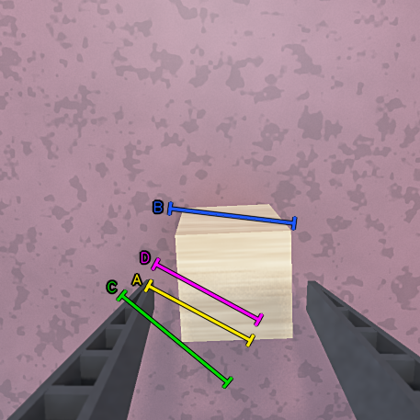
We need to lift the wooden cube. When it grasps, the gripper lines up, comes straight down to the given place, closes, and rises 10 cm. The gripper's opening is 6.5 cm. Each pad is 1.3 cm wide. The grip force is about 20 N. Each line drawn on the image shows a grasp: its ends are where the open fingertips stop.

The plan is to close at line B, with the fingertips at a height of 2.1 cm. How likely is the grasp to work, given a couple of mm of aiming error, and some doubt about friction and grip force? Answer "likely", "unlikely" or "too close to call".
likely
